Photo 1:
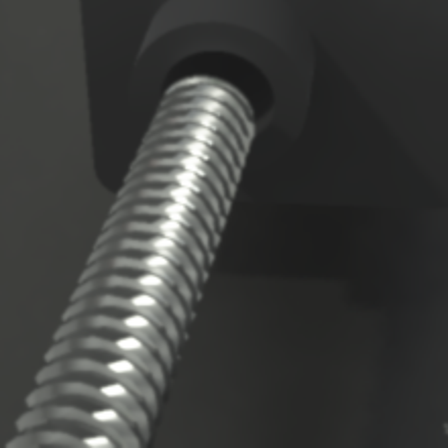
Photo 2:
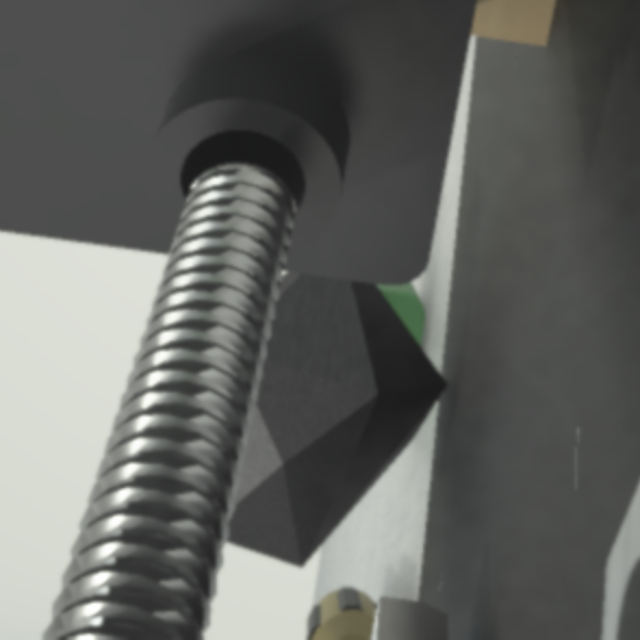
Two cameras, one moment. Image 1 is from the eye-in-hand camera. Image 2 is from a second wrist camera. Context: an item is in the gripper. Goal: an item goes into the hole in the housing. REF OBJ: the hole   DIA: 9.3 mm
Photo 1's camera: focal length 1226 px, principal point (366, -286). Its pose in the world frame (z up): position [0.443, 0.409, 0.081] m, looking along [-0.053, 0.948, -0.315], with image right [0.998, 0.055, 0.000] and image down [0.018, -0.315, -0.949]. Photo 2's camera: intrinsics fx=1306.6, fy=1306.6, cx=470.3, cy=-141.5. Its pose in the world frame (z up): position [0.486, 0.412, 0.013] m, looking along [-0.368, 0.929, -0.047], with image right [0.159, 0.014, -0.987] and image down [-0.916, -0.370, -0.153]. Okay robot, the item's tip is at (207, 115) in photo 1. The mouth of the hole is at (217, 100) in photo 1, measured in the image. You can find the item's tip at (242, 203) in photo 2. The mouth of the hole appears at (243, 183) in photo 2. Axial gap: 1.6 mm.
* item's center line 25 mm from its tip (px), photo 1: (107, 375)
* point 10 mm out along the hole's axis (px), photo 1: (194, 184)
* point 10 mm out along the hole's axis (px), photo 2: (216, 273)
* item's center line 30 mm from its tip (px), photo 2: (139, 589)
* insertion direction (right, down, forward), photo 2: [0.01, -0.37, 0.93]
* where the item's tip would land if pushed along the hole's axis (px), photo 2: (246, 189)
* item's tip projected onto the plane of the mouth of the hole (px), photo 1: (211, 103)
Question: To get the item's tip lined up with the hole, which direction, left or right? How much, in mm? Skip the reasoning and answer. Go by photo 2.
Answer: left, 0.4 mm
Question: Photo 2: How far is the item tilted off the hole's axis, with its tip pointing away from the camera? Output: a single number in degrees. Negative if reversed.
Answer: -4
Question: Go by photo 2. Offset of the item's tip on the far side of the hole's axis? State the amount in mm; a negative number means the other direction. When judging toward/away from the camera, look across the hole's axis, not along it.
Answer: 0.5
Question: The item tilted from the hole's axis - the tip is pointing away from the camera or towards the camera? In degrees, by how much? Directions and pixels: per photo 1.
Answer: towards, 1 degree
